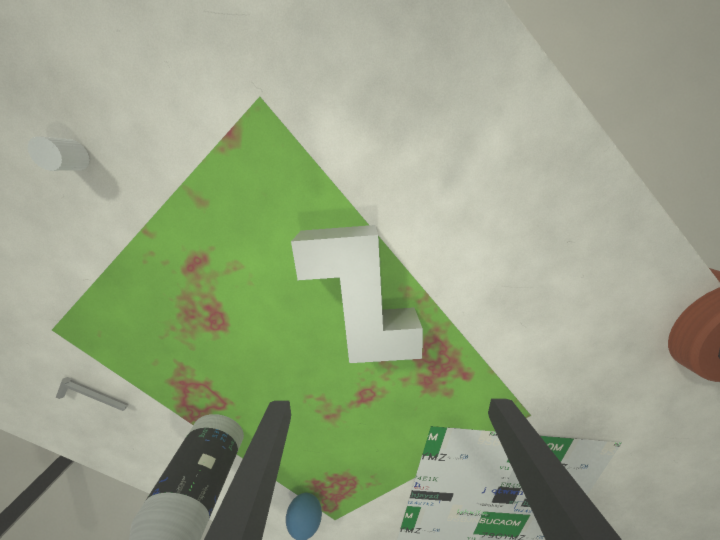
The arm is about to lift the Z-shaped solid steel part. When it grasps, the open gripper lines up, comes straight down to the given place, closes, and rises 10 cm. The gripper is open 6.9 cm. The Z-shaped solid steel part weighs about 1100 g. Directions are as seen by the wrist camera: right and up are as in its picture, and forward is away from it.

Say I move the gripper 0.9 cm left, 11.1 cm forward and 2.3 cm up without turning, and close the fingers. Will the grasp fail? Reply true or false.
false
